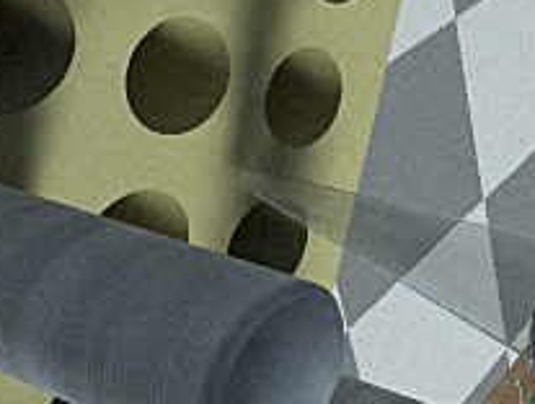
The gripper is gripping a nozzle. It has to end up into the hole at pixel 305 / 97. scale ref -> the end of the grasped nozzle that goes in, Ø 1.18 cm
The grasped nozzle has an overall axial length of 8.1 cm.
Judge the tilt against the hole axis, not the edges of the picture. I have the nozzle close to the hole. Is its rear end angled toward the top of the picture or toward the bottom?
Bottom

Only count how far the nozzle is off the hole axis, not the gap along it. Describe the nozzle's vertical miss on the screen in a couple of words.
Too far down

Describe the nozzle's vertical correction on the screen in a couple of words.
Move it up

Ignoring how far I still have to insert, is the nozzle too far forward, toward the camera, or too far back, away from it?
It's too far forward.
